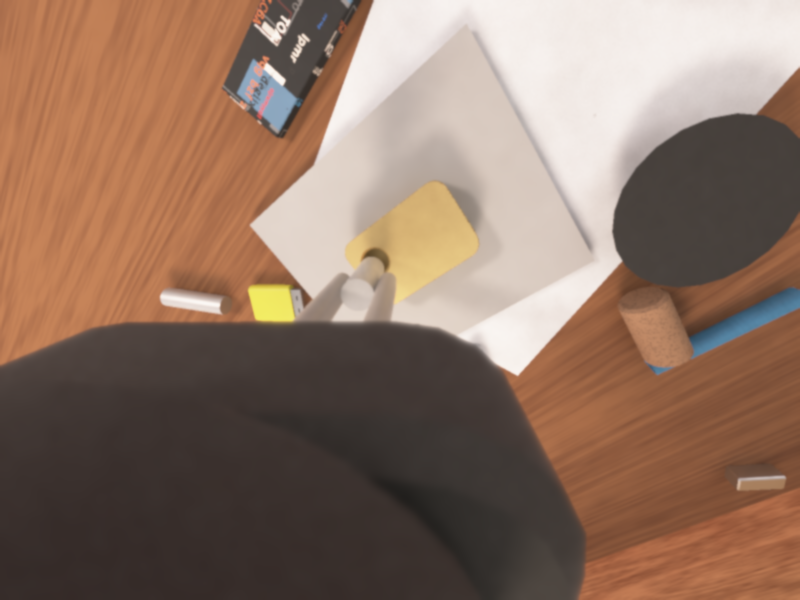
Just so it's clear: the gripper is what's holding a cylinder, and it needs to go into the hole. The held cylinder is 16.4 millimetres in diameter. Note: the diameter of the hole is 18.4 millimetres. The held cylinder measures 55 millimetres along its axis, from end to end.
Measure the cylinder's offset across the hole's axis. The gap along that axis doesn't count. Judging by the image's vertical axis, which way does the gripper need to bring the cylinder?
Up
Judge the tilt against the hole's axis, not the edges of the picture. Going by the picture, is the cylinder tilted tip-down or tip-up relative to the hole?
tip-down
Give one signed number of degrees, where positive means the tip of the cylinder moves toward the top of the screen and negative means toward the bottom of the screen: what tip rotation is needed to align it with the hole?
4
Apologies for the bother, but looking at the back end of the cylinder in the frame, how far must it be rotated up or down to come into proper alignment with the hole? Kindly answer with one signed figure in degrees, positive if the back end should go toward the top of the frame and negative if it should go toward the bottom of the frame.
-4°
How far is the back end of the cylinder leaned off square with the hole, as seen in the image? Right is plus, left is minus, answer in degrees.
6°
